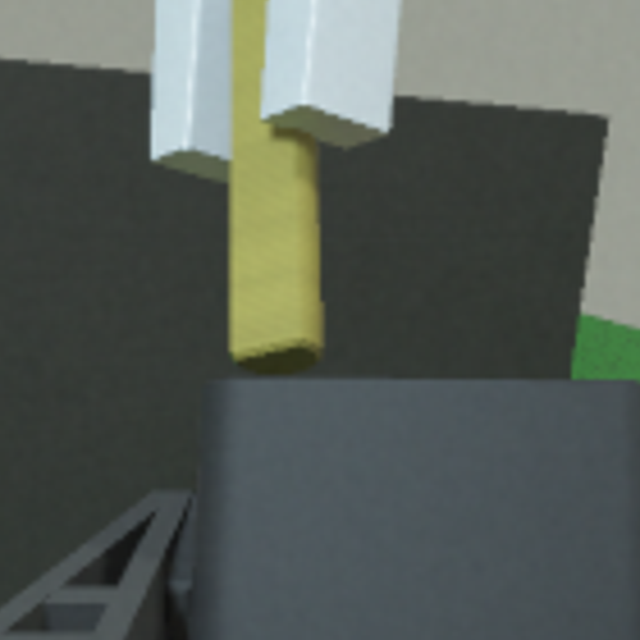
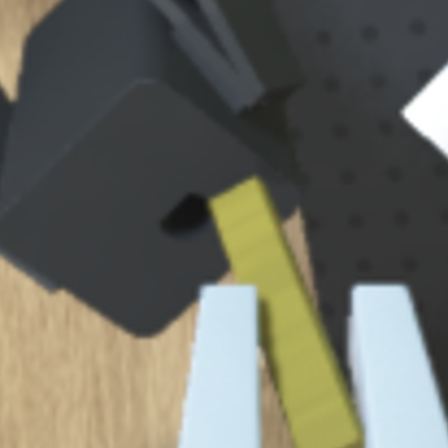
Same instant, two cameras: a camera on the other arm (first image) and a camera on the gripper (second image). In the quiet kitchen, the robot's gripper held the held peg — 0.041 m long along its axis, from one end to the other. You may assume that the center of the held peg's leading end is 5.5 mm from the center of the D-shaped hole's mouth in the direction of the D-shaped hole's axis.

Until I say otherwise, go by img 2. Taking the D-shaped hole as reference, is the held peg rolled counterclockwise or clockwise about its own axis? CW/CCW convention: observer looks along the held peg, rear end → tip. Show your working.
Across its tip, its midline runs from x=216, y=209 to x=262, y=185
Matched to the D-shaped hole, that would run from x=222, y=214 to x=256, y=180
So it's rolled about 21° clockwise
So: Clockwise
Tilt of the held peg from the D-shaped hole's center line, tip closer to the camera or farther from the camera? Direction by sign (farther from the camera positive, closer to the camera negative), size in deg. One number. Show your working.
Tip at x=239, y=197
30 mm back along its center line: x=307, y=379
If it were straight, that would be at x=256, y=366
The difference has a component of 20.3 px farther from the camera
At about 7.48 px/mm, that's 20.3 / 7.48 = 2.7 mm
Its rear end leans asin(2.7 / 30) = 5° that way, so its tip points closer to the camera
So: -5
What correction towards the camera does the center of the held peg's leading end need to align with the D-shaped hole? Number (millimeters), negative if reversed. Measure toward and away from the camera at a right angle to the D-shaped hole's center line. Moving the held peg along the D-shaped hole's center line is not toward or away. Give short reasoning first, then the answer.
Img 2: tip at x=239, y=197, D-shaped hole at x=186, y=216
Img 1: tip at x=277, y=359, D-shaped hole at x=391, y=428
Let g be the gap along the axis, d the offset away from img 2's camera, and s the offset to the right in img 2
s ≈ 6.7 mm
In img 2 it looks -2.0 mm out along the axis: 0.58 g + 0.82 d - 0.03 s = -2.0
In img 1 it looks 5.3 mm out along the axis: 0.98 g - 0.13 d - 0.13 s = 5.3
Solving: g = 5.5 mm, d = -6.1 mm
So: -6.1
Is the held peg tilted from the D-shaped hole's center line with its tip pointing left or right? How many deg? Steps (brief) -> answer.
Tip at x=239, y=197
30 mm back along its center line: x=307, y=379
If it were straight, that would be at x=256, y=366
The difference has a component of 51.0 px right
At about 9.73 px/mm, that's 51.0 / 9.73 = 5.2 mm
Its rear end leans asin(5.2 / 30) = 10° that way, so its tip points left
So: 10° left
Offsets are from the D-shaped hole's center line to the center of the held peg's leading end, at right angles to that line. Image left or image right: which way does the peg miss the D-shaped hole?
Image right
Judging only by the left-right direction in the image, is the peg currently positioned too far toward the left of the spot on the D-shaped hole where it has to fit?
No
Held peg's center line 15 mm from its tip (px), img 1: x=274, y=194
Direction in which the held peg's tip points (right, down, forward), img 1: [0.06, 0.90, -0.43]
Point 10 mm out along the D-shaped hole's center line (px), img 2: x=188, y=265
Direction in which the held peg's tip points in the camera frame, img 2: [-0.22, -0.56, 0.80]
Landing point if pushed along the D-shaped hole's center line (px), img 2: x=236, y=172
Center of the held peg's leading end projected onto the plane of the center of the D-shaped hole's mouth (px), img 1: x=275, y=428
